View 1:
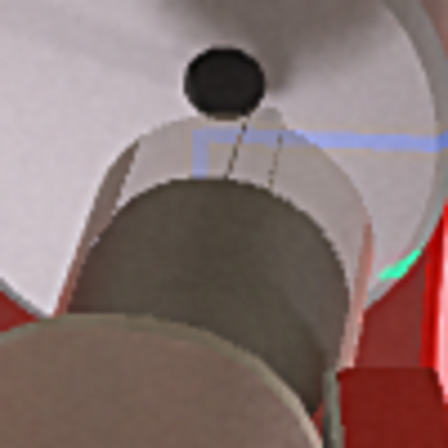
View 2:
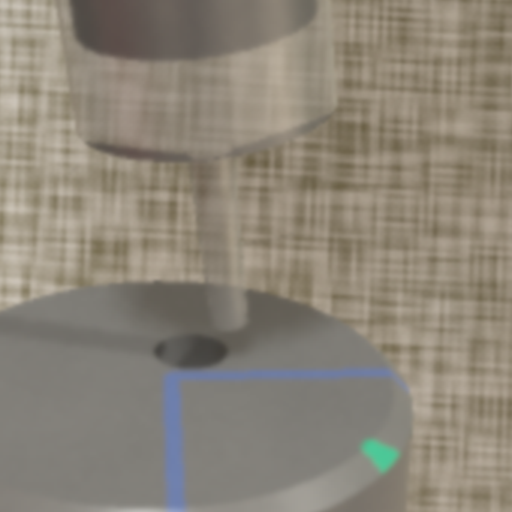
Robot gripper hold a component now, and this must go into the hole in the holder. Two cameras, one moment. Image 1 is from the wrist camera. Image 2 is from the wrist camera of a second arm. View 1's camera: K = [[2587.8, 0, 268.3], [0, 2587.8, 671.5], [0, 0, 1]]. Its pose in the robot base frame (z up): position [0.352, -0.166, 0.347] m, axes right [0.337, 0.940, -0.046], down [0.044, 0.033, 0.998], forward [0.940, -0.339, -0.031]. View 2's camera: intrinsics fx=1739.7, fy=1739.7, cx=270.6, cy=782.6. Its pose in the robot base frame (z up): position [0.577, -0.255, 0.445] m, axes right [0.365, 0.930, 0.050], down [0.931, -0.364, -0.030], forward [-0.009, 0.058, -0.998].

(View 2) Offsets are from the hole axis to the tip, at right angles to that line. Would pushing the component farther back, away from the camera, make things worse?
No

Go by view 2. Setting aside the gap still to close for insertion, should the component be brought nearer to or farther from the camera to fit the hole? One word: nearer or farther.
farther

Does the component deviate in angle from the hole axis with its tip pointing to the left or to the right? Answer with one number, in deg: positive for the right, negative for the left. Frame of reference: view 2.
6

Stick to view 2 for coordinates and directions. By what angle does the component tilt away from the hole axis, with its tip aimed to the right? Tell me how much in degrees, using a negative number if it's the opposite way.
6
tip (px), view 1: (264, 123)
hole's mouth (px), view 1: (224, 84)
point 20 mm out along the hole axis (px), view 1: (212, 217)
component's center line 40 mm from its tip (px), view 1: (183, 416)
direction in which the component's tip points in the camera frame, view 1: [0.13, -0.64, 0.76]
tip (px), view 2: (229, 322)
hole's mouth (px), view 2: (191, 351)
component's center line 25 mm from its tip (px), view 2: (195, 16)
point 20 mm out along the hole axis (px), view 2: (187, 119)
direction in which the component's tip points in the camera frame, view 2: [0.09, 0.75, 0.65]
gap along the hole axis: 3.4 mm
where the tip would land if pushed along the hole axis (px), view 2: (229, 358)
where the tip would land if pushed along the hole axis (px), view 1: (265, 102)

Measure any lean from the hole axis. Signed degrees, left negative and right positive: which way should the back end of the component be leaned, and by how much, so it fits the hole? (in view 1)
+6°
